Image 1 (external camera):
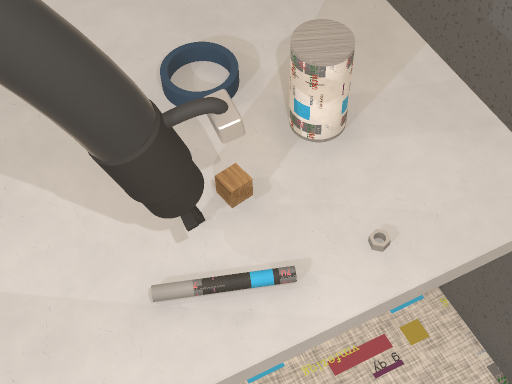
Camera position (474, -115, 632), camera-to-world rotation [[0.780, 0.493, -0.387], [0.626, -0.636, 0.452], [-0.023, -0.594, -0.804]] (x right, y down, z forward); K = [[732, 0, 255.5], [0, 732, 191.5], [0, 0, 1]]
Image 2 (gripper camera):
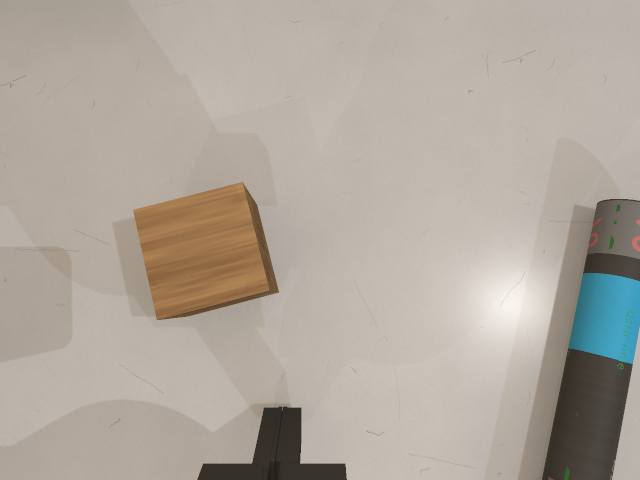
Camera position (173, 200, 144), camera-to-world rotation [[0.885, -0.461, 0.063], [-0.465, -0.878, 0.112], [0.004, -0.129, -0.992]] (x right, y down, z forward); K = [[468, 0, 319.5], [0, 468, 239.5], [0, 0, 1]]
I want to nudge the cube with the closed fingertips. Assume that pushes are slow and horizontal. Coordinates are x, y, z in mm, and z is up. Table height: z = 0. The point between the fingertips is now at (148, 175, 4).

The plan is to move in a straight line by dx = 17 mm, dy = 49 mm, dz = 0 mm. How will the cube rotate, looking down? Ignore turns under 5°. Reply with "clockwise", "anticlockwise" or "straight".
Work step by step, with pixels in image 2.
The push goes from (283, 422) to (258, 245).
In image 2, it goes mostly up.
The center of mass is at (213, 255). Projected to the push's height, it's at (220, 258).
The push's line passes right of the center of mass.
Pushing up, right of the center of mass, turns it counterclockwise.
Answer: anticlockwise

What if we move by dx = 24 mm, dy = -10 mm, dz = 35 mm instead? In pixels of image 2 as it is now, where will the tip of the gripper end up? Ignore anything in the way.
(391, 455)
